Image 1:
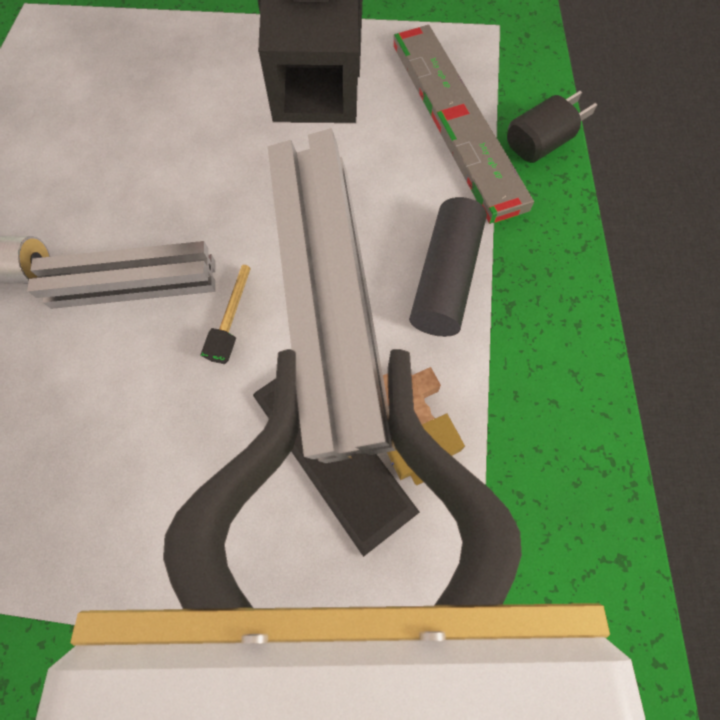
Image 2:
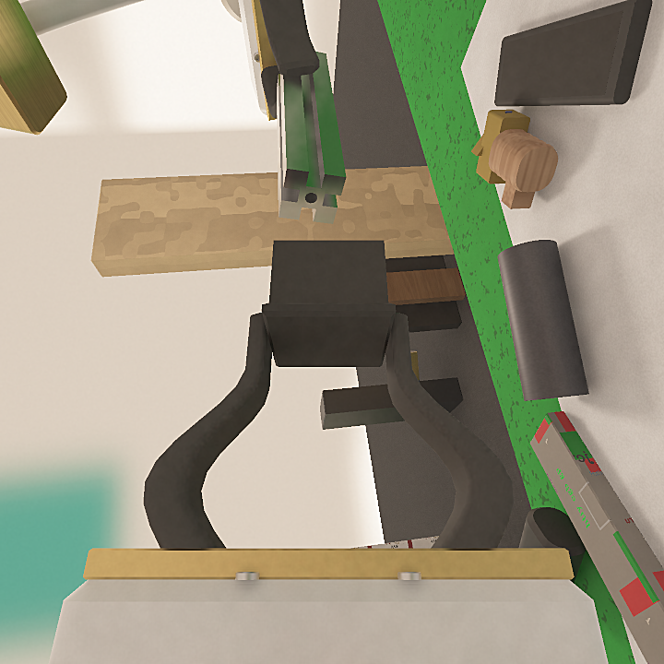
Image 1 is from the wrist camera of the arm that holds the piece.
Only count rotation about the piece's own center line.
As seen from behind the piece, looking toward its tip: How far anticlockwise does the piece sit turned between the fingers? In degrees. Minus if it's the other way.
13.1
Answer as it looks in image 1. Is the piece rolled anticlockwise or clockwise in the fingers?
Anticlockwise
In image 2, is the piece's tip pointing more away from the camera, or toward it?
Toward
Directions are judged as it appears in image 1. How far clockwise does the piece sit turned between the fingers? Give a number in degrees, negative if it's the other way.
-13.1
